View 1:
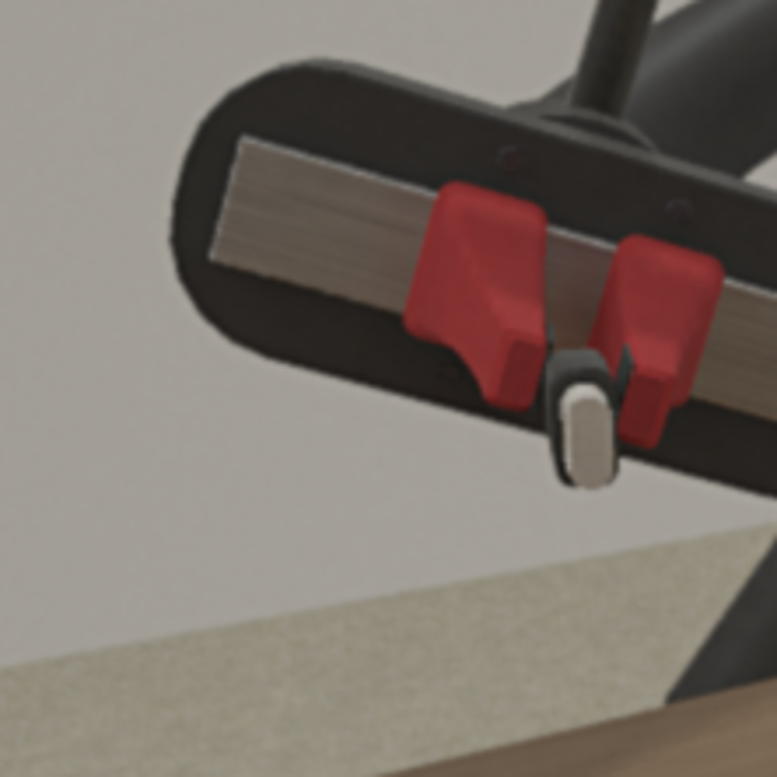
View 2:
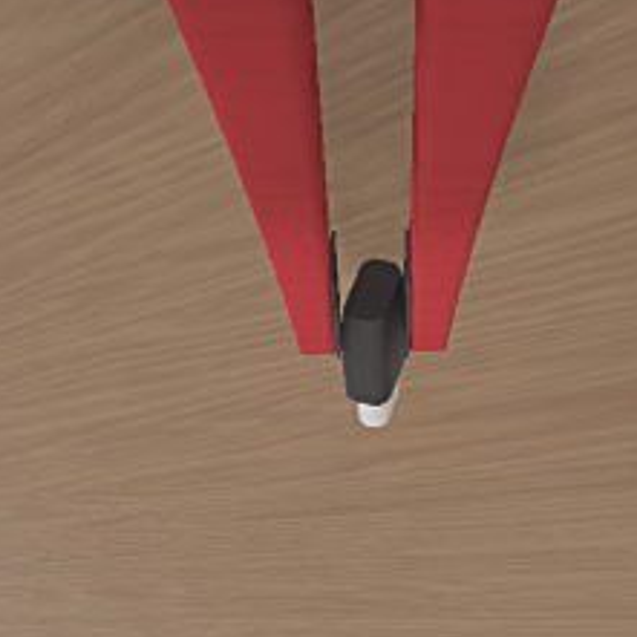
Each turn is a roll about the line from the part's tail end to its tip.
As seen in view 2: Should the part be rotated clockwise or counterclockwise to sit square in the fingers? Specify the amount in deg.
19.4° counterclockwise
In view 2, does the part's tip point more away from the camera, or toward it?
away
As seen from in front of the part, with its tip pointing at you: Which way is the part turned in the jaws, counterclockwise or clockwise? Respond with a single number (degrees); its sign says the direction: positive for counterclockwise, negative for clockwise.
19.4
